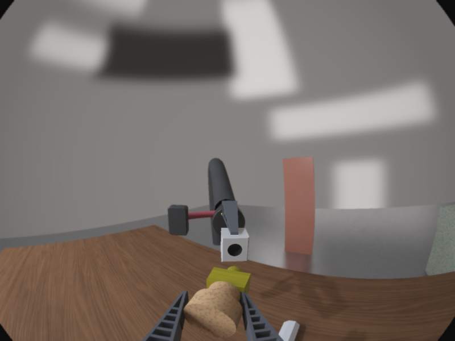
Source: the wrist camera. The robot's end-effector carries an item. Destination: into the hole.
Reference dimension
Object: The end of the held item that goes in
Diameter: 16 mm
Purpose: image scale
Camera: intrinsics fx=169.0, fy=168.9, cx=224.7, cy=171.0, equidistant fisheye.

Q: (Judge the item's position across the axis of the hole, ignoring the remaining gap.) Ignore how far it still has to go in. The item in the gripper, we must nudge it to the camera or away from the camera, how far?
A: Away from the camera, 6.3 mm.

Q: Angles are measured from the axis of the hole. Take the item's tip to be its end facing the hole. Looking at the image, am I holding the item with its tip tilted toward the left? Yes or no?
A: No

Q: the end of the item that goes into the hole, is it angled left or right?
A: right

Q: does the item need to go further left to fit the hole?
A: no

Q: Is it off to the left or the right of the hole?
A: left
